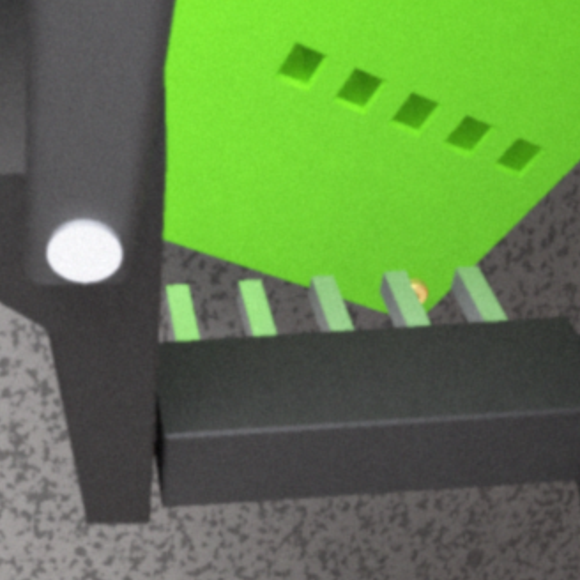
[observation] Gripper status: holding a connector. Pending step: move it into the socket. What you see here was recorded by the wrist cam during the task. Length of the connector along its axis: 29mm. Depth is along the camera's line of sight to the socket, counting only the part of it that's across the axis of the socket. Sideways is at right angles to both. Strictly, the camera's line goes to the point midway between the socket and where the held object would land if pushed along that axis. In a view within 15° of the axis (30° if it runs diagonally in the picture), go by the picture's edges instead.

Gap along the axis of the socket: 26 mm
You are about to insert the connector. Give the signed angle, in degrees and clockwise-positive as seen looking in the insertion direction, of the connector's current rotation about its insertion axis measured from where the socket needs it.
-24°
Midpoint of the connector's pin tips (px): [320, 285]
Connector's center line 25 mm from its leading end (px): [374, 431]
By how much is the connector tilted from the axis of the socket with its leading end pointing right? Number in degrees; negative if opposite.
-9
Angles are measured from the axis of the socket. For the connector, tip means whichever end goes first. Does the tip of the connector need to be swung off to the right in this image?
Yes.
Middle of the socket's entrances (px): [415, 115]
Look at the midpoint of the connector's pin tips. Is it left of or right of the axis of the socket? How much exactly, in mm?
Left, 13 mm
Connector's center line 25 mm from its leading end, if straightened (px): [342, 475]
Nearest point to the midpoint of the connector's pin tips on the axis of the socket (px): [446, 277]
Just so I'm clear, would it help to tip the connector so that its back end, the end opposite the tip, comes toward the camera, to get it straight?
No
